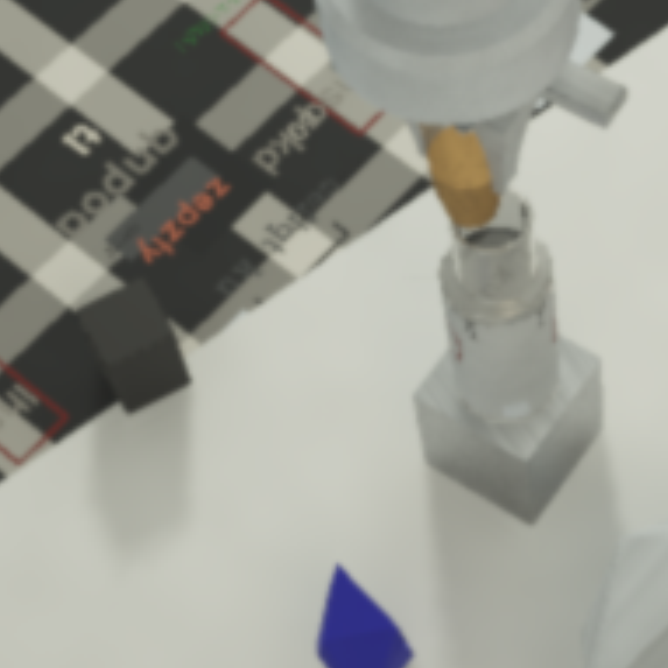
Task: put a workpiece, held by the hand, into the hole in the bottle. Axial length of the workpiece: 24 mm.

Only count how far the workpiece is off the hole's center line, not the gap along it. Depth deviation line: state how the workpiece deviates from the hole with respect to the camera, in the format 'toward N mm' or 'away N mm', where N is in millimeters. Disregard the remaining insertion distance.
away 3 mm
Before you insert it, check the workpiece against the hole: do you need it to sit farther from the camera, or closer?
Closer
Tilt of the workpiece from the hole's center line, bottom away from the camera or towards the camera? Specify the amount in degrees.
0.0°
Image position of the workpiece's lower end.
(471, 205)
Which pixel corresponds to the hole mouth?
(490, 217)
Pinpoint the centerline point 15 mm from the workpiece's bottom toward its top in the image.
(468, 175)
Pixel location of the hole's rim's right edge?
(527, 213)
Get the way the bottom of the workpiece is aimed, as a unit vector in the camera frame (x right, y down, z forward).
[0.01, 0.43, 0.90]
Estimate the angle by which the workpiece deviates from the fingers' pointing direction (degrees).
0.0
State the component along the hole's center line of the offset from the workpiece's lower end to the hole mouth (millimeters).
2
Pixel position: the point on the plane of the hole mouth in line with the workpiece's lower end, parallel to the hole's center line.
(472, 209)
